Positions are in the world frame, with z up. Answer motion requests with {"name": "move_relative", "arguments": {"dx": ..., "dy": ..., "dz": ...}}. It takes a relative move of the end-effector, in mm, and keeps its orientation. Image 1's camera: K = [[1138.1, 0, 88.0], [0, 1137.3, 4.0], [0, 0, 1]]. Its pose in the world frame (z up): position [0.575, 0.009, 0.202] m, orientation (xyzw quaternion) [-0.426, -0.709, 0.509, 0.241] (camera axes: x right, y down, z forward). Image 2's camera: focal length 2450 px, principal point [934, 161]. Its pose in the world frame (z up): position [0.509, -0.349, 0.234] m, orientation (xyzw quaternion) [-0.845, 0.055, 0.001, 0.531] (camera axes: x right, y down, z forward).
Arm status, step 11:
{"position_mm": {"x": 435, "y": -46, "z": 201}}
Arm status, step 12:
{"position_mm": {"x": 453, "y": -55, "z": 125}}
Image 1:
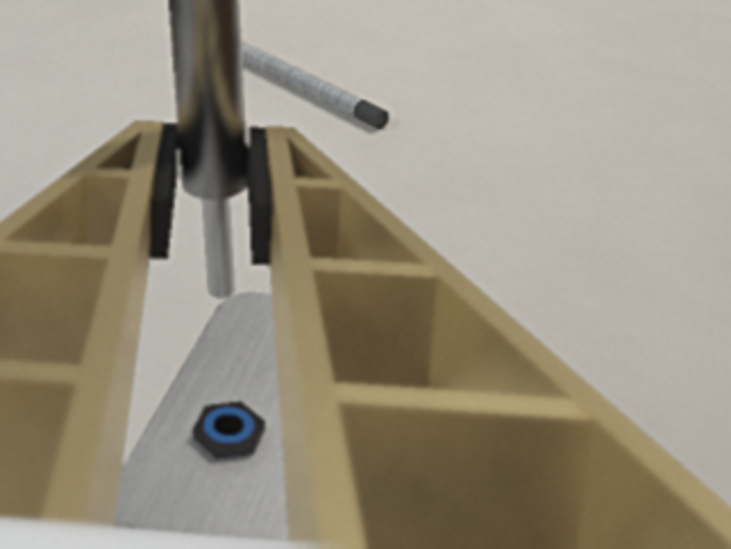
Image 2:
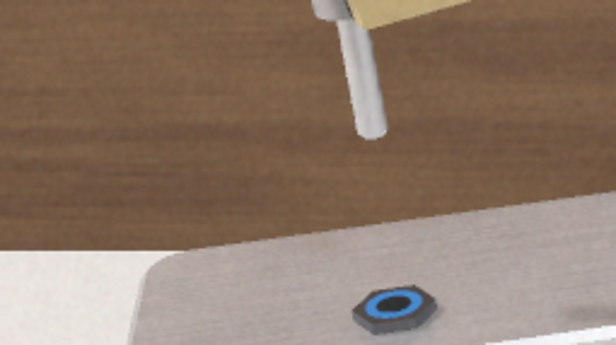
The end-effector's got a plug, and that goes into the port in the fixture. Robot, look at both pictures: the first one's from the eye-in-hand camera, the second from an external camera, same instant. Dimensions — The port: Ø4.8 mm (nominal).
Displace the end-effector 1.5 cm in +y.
{"name": "move_relative", "arguments": {"dx": 0, "dy": 15, "dz": 0}}
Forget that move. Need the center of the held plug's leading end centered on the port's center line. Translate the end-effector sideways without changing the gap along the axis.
{"name": "move_relative", "arguments": {"dx": -1, "dy": -1, "dz": 0}}
